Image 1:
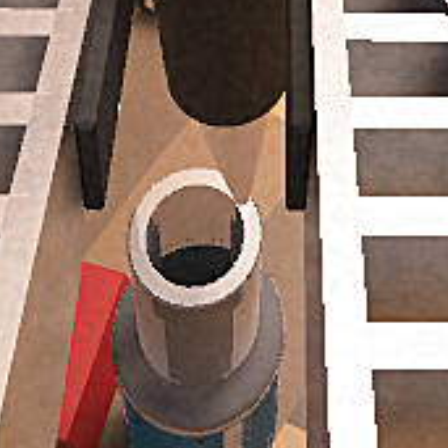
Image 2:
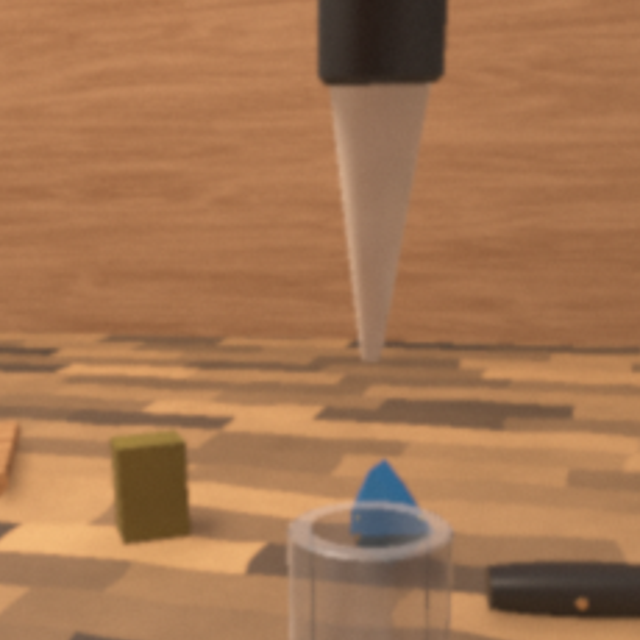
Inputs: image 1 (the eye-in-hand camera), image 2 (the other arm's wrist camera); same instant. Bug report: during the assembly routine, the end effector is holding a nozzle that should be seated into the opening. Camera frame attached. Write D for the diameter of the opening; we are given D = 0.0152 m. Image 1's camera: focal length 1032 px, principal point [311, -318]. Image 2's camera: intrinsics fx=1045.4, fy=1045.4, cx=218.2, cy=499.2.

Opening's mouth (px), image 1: [195, 234]
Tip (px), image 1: [241, 196]
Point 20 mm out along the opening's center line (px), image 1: [192, 173]
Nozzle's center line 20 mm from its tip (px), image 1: [234, 125]
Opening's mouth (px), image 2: [369, 527]
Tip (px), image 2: [371, 359]
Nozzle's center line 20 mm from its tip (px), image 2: [376, 199]
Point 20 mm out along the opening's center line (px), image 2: [371, 373]
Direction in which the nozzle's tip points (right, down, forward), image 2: [0.02, 0.93, 0.37]
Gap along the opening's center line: 20.2 mm
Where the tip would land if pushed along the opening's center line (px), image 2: [369, 507]
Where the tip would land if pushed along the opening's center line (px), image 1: [240, 256]

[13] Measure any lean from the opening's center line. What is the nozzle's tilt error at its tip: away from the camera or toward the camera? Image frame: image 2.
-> The tip is off by 3.0° away from the camera.

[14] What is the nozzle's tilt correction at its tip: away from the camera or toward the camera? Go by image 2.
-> The tip needs 3.0° toward the camera.

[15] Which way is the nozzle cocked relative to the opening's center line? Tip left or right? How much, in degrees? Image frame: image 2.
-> 1.3 degrees left

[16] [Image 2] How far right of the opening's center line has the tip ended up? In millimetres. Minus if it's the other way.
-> 0.0

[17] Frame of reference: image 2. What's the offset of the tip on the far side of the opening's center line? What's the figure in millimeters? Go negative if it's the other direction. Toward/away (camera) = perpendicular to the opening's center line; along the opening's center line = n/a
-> 7.8

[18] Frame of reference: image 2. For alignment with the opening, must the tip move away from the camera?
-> No
